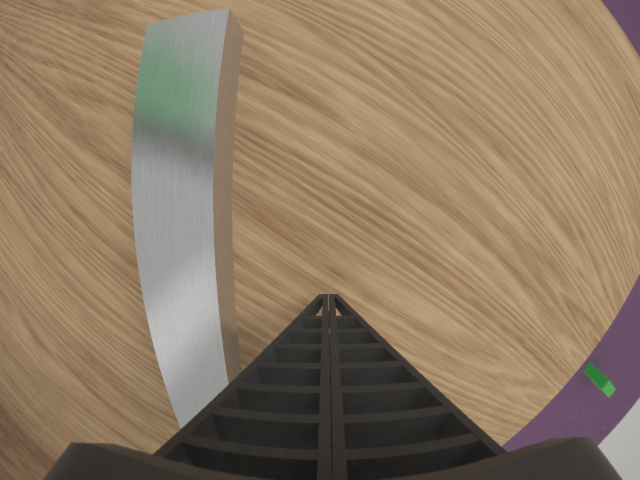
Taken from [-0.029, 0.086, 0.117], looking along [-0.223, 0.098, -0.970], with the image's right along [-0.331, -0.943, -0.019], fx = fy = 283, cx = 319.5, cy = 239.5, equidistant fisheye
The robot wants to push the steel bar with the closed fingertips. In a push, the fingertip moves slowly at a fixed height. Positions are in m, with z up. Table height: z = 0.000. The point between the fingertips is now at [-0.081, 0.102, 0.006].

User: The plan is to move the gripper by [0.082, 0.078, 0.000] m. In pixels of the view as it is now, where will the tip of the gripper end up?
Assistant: [118, 187]

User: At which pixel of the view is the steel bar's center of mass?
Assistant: [189, 293]

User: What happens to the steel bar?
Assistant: It slides, and turns counterclockwise by about 30° (seen from above).

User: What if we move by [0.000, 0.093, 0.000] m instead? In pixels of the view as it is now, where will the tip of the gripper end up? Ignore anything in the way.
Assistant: [163, 341]

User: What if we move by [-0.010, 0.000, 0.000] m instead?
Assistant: [335, 317]

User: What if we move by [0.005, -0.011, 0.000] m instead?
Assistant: [350, 281]

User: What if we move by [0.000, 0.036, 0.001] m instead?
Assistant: [252, 321]

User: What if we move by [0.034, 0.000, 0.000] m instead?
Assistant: [301, 225]
